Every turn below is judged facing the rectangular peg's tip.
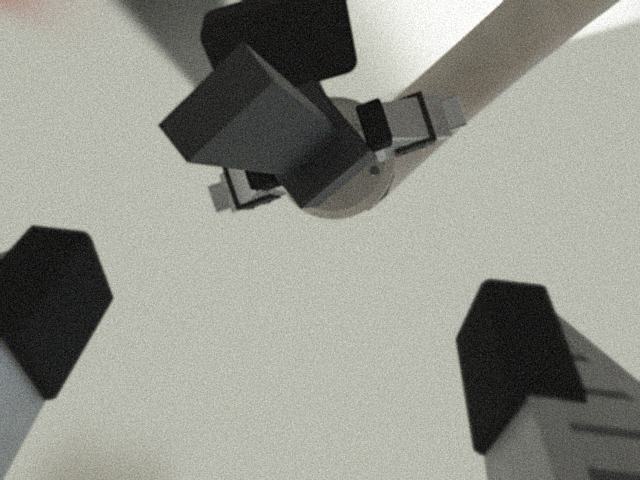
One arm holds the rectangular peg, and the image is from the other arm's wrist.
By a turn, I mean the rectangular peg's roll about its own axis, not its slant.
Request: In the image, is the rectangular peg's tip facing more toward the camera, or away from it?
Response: Toward

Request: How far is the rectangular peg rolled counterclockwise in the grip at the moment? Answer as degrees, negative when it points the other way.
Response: +20
